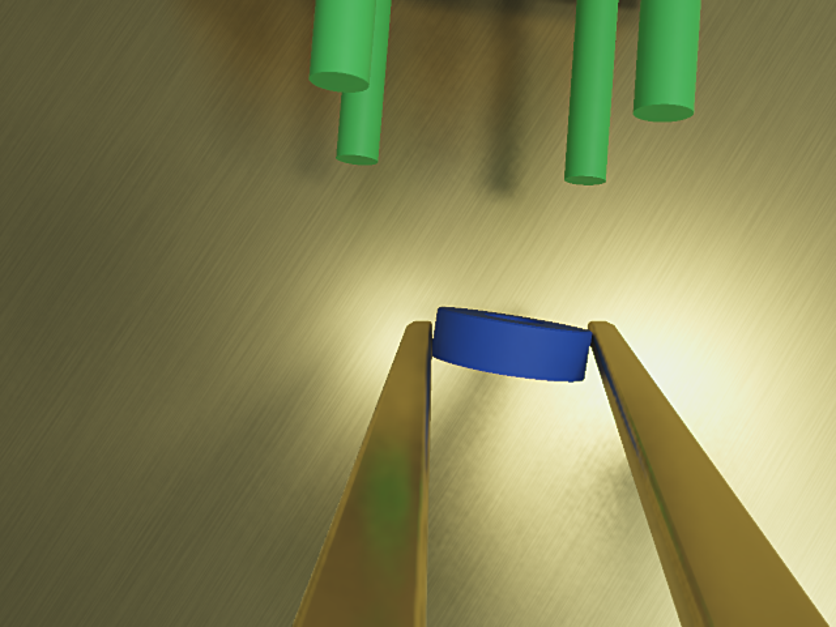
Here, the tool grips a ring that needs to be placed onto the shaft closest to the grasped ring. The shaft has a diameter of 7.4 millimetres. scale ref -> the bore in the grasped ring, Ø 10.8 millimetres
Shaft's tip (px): (584, 180)
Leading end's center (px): (514, 318)
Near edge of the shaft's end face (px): (586, 176)
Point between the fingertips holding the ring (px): (509, 328)
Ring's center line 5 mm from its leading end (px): (510, 346)
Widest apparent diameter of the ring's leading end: 156 px
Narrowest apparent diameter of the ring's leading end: 8 px
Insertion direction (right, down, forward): [0.08, -1.00, 0.05]
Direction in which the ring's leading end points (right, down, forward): [0.15, -0.99, -0.05]
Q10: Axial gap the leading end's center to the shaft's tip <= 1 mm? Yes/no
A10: No
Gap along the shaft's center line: 25.4 mm
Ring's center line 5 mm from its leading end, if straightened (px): (512, 346)
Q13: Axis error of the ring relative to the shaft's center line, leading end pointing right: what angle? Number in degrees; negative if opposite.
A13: +5.0
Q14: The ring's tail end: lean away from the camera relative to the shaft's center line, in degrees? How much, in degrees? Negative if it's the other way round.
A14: +5.0
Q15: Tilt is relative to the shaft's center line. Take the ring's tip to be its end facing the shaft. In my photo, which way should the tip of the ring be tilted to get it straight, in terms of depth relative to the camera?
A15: Away from the camera
